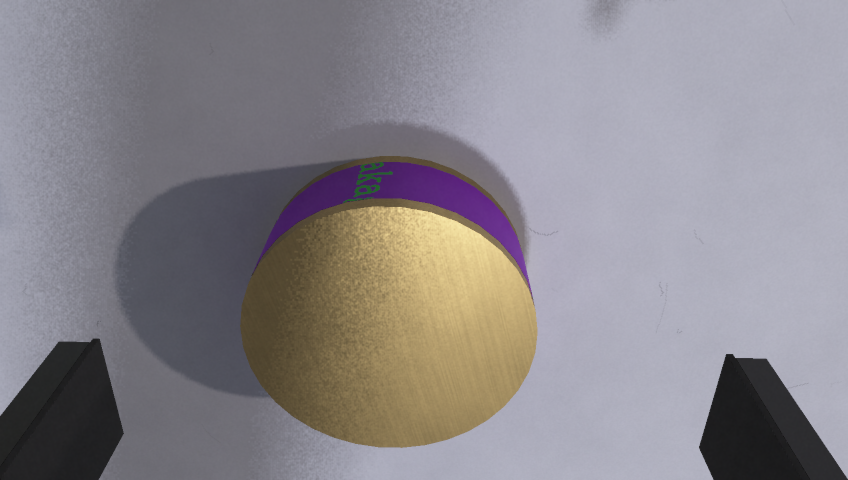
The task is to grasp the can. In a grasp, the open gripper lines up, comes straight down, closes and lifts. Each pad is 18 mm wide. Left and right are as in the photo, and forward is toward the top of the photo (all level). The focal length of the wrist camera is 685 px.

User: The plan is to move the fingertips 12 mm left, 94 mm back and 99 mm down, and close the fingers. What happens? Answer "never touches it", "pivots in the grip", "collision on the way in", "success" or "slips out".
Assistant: slips out

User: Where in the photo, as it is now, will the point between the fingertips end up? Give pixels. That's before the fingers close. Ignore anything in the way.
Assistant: (385, 410)

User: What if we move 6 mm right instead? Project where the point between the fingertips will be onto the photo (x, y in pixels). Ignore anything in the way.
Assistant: (453, 395)

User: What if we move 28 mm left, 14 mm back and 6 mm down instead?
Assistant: (237, 435)

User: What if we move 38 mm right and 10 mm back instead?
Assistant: (667, 449)

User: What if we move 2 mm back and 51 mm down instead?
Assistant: (418, 235)

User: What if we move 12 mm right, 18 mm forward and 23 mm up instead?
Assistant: (525, 415)

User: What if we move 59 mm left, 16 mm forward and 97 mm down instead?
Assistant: (191, 90)
